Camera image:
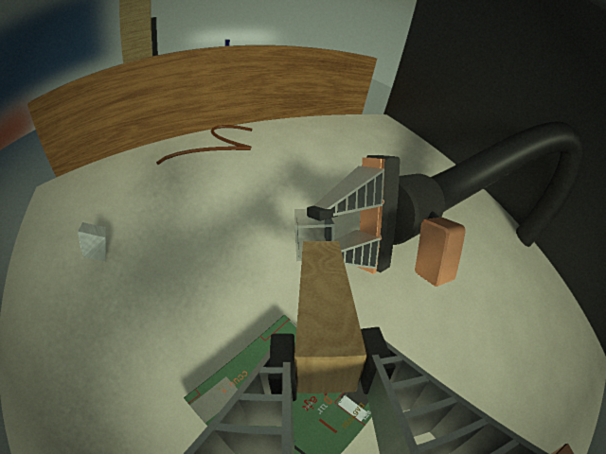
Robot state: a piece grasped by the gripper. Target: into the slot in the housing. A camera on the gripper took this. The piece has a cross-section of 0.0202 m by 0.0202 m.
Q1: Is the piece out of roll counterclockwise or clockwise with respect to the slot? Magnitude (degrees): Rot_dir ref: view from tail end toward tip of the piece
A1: clockwise, 1°
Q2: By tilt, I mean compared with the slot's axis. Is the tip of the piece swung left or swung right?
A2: It's swung right.
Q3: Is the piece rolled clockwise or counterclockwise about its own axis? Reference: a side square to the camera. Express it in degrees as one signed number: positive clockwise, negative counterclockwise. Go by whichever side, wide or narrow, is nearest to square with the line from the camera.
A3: 5
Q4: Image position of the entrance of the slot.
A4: [315, 243]
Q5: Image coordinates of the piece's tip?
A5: [320, 256]
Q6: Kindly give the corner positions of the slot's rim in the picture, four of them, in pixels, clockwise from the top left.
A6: [297, 228], [331, 226], [331, 257], [299, 258]
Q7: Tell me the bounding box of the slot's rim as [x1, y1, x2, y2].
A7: [297, 226, 331, 258]
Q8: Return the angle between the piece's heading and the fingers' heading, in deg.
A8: 5°
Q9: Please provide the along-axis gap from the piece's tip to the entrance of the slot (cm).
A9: 2.45 cm
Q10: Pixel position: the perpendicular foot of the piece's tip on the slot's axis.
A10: [319, 259]
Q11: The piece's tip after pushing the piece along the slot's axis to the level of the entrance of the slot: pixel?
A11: [316, 240]
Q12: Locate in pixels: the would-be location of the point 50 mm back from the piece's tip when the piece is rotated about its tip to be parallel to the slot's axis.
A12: [334, 310]
